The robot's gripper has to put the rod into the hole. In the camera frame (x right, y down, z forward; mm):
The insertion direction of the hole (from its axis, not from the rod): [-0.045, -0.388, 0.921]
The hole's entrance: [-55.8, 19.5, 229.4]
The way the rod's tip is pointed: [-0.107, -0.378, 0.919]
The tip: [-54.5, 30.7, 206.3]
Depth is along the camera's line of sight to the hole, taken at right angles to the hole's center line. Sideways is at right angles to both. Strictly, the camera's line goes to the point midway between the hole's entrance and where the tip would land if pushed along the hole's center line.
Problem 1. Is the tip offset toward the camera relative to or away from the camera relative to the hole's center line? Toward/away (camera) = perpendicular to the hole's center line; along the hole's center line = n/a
Away

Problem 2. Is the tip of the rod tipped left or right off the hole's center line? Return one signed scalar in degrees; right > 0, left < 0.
-3

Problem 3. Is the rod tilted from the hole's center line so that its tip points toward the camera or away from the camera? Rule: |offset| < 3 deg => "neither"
neither

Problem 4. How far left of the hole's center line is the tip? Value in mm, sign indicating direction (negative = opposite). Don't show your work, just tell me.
-0.7
